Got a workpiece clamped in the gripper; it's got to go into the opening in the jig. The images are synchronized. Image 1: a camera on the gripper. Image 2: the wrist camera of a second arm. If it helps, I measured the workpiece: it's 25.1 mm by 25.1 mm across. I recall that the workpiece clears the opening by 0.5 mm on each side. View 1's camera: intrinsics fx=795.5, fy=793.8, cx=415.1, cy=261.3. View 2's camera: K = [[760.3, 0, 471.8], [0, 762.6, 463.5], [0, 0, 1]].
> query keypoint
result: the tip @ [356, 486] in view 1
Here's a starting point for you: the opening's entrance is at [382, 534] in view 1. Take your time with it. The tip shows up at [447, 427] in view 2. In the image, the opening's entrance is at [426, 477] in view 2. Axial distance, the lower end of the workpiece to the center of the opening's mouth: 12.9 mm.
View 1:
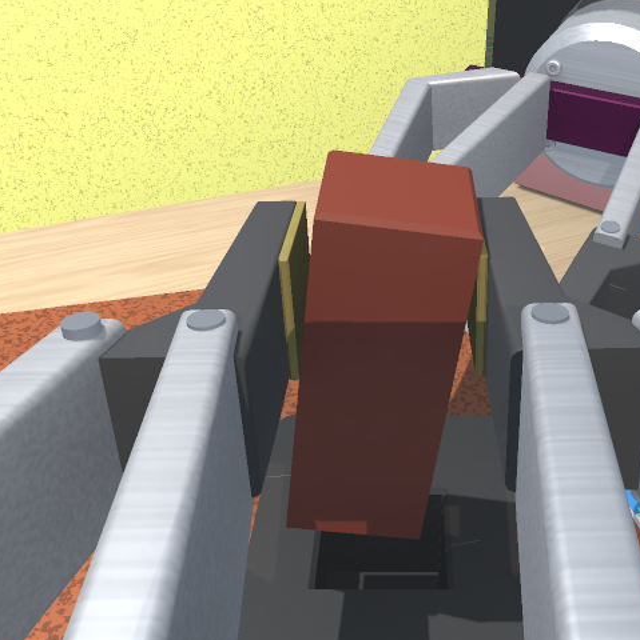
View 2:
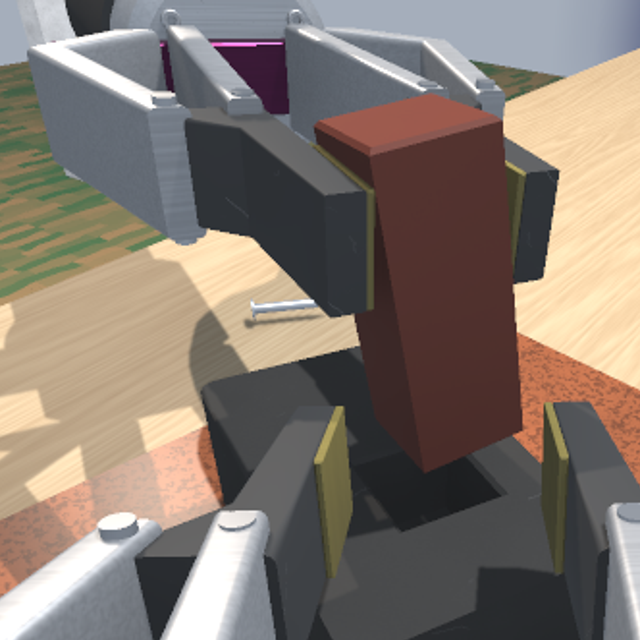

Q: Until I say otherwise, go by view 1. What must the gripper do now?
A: Tilt the workpiece's tail end 7° left and 4° to the far side, pivoting on its tip. Shift the workpiece 5 mm right. Then push it straight in.
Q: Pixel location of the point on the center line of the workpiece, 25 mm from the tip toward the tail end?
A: [370, 391]
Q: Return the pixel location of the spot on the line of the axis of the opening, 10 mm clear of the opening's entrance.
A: [383, 498]
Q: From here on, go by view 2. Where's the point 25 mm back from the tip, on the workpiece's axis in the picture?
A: [434, 330]
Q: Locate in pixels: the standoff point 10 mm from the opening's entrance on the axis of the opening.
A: [426, 443]
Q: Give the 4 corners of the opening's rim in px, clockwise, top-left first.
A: [354, 462], [448, 433], [502, 492], [401, 528]
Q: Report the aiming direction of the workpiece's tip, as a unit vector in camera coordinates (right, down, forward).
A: [0.10, 0.78, 0.62]
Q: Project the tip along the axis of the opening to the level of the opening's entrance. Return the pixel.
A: [446, 470]
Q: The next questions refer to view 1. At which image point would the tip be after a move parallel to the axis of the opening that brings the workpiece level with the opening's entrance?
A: [356, 534]
